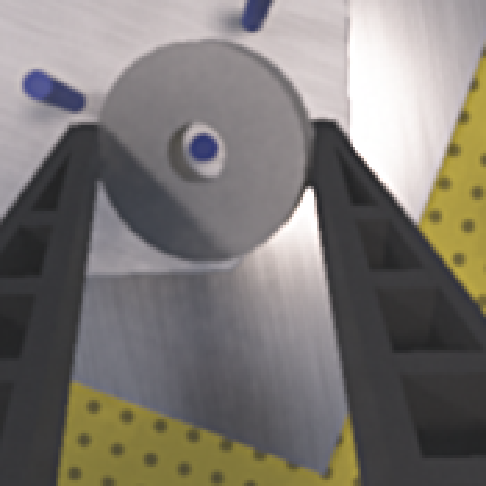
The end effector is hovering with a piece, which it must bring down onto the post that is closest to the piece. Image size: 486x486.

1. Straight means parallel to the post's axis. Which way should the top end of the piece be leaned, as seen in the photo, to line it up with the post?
Right
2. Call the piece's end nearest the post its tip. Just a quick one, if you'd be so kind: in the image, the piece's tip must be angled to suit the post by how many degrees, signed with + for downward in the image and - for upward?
+9°
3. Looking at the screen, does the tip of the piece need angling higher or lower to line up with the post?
Lower
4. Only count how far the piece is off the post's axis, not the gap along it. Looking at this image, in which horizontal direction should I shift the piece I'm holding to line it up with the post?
To the left.
